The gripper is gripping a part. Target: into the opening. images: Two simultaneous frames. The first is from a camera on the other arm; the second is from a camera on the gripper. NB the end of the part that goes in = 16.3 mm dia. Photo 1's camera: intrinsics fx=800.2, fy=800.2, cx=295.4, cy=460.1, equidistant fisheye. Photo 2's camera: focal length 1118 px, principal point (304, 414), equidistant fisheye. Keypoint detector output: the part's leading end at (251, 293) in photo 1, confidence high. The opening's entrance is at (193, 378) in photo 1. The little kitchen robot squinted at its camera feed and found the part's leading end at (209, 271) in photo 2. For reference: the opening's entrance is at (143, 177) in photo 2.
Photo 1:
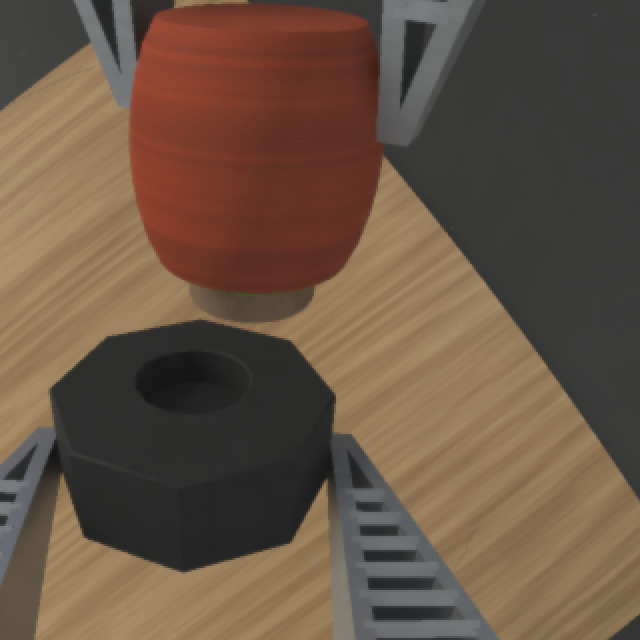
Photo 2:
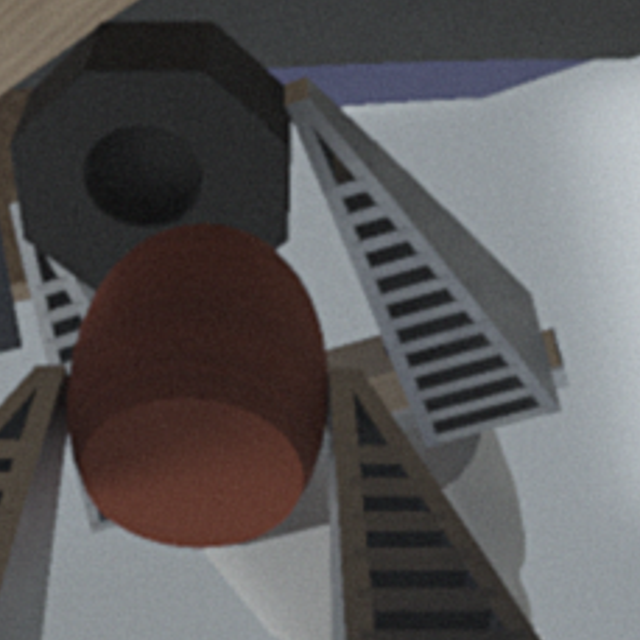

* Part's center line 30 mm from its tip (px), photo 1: (259, 66)
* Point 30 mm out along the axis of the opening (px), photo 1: (191, 188)
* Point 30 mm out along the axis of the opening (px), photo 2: (118, 312)
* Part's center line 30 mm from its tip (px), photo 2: (194, 438)
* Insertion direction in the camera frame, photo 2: [-0.01, -0.70, 0.71]
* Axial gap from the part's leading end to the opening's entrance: 1.80 cm
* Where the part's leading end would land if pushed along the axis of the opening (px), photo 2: (216, 195)
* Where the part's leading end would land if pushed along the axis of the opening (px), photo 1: (248, 405)

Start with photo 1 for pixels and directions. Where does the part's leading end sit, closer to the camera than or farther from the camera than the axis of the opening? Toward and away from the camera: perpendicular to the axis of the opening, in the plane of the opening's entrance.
Closer

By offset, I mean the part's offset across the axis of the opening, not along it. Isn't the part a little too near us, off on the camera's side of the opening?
Yes
